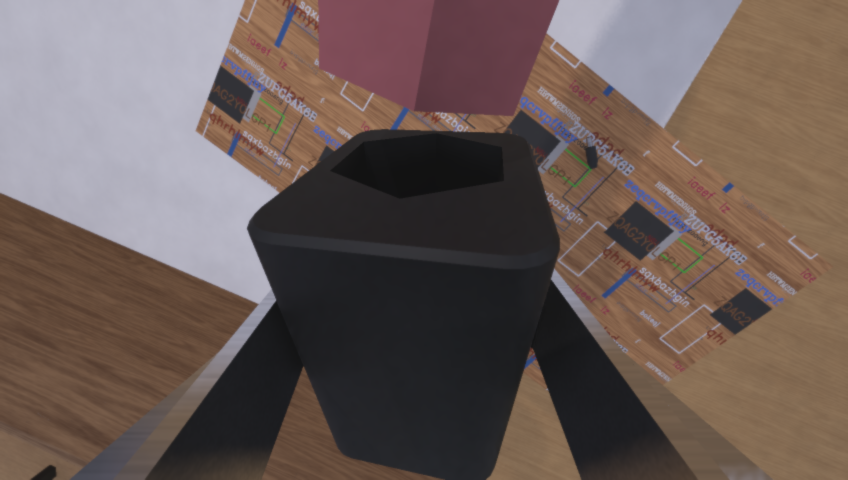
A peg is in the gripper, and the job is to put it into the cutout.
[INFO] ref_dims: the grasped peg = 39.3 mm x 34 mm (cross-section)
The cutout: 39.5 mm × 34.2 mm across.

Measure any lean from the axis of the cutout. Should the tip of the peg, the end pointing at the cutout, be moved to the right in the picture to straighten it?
Yes
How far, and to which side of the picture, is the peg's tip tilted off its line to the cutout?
13° to the left
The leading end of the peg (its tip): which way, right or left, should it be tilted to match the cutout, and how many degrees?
Right, 13°
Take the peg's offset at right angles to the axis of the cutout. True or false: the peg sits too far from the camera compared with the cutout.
True
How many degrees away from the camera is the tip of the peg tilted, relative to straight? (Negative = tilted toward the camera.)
6°
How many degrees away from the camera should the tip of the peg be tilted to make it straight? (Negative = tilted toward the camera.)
-6°
